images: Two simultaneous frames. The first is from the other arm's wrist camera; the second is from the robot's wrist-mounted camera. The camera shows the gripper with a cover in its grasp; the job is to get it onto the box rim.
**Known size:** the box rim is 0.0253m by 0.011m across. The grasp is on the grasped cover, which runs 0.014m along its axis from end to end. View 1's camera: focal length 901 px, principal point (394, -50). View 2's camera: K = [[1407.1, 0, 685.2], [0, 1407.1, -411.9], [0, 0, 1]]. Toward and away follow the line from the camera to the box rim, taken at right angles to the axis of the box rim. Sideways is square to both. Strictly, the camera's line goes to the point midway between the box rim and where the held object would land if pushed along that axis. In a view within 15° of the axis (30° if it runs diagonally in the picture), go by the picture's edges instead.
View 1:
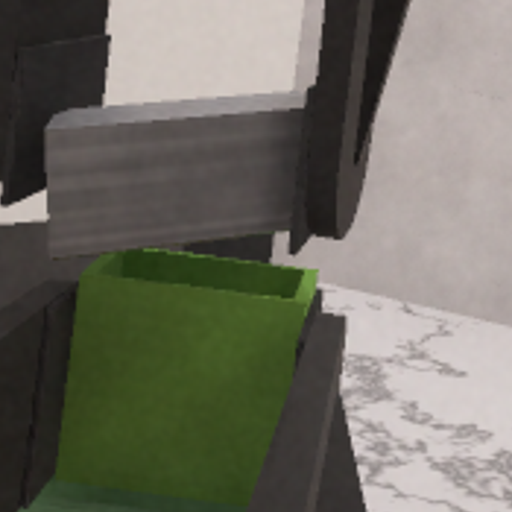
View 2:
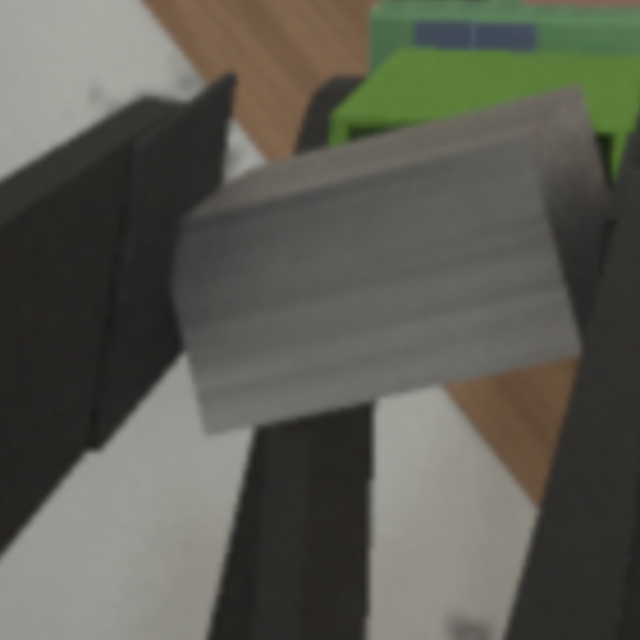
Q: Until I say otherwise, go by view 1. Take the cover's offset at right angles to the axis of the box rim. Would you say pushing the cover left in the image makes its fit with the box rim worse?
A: Yes
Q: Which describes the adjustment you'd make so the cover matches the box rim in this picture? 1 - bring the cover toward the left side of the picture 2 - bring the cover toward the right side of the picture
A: 2
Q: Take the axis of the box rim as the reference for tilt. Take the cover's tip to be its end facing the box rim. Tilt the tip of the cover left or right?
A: Left
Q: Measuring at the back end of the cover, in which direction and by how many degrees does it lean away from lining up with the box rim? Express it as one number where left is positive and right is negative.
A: +9°
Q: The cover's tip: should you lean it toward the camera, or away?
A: away
